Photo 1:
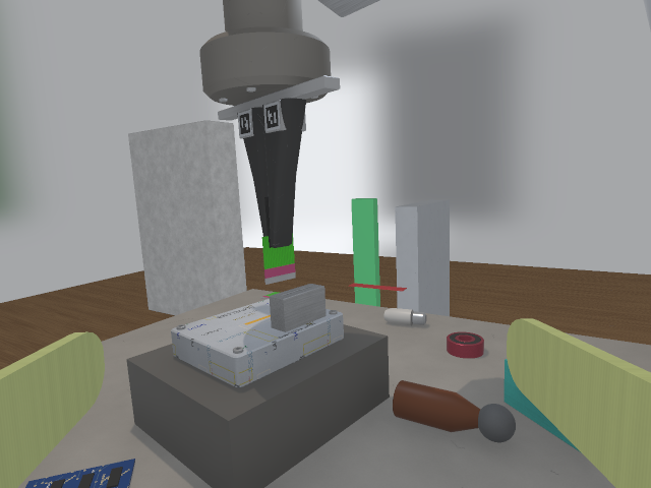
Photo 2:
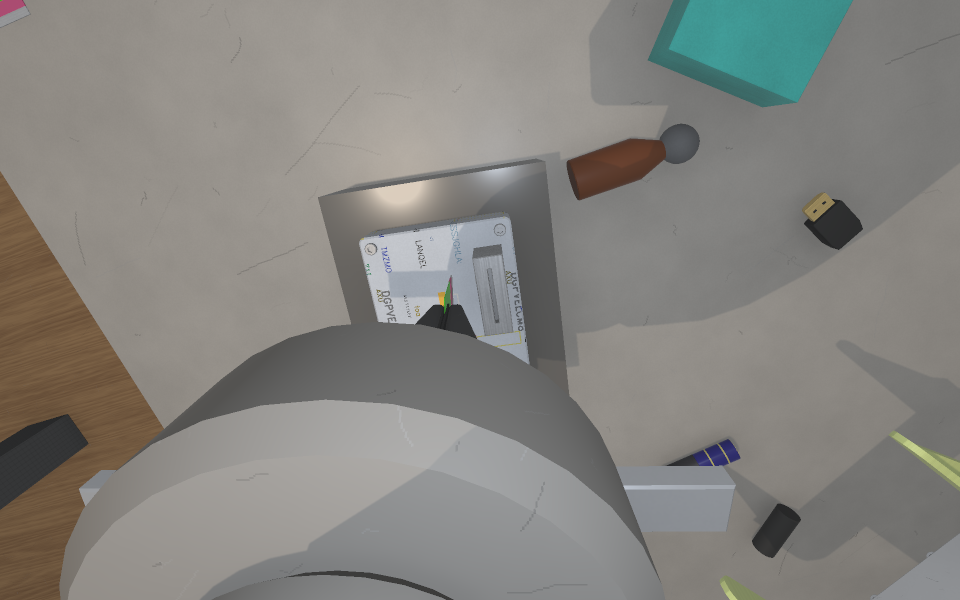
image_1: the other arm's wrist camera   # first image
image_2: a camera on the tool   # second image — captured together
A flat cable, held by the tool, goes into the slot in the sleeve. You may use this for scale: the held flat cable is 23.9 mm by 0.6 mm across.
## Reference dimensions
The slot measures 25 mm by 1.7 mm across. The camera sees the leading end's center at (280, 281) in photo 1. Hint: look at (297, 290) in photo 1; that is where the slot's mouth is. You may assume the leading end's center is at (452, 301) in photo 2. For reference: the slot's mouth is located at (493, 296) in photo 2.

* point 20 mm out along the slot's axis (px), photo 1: (295, 259)
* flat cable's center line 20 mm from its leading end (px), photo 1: (278, 251)
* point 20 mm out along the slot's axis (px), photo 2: (493, 312)
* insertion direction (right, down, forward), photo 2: [0.02, -0.33, 0.95]
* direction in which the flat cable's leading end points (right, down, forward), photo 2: [0.02, -0.33, 0.95]
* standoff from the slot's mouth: 3.6 mm
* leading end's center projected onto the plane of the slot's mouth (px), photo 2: (453, 298)
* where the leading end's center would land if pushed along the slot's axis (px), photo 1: (281, 286)
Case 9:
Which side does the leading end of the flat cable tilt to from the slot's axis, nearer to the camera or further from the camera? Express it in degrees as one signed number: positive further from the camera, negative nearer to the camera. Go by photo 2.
0.0
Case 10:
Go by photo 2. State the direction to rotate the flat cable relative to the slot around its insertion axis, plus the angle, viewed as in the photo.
counterclockwise, 7.3°
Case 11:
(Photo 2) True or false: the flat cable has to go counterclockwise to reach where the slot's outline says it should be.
True.
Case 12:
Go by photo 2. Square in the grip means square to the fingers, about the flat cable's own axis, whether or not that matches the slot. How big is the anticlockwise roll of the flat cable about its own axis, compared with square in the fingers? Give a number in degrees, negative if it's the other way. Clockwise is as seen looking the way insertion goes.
0.0
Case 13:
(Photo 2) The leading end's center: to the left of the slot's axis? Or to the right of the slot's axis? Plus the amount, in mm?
left, 17.3 mm
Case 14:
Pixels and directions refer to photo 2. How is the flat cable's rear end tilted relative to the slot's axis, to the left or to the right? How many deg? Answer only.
0.0°
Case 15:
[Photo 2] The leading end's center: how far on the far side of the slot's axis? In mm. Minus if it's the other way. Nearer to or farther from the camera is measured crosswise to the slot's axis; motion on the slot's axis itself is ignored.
3.0
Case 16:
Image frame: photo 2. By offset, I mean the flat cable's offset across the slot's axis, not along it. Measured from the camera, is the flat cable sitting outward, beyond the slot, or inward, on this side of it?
Outward
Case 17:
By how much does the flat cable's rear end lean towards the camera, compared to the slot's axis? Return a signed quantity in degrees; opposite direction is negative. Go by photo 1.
0.0
